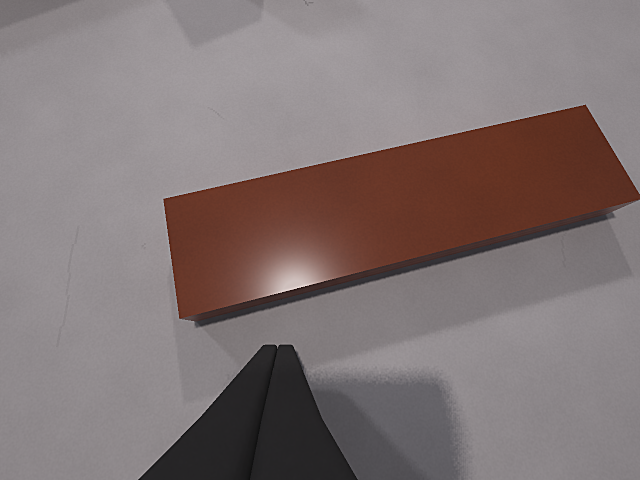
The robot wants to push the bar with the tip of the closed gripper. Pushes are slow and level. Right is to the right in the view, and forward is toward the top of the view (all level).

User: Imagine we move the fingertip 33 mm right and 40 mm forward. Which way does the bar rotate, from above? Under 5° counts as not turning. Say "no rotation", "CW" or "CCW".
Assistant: CW

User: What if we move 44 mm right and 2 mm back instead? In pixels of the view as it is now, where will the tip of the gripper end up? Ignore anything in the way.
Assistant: (426, 366)

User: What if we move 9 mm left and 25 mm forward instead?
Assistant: (253, 274)
